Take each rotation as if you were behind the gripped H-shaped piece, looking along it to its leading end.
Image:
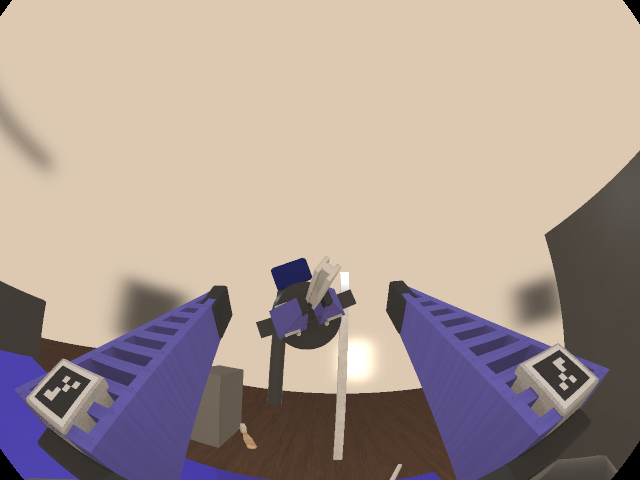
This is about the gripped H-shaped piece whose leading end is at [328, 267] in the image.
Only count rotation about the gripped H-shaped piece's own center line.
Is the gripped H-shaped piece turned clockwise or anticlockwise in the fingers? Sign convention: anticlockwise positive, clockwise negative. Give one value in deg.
-32
